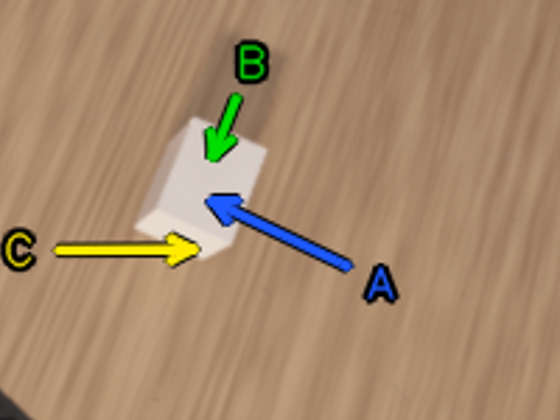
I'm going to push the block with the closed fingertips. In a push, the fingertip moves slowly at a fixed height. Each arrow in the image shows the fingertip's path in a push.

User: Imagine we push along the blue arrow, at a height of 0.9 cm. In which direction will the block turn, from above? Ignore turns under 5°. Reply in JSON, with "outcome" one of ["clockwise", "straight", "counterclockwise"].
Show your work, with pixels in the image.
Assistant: The push goes from [347, 266] to [212, 201].
In the image, it goes mostly left.
The center of mass is at [198, 189]. Projected to the push's height, it's at [194, 192].
The push's line passes through the center of mass.
Pushing left, through the center of mass, slides it with almost no turn.
Answer: {"outcome": "straight"}
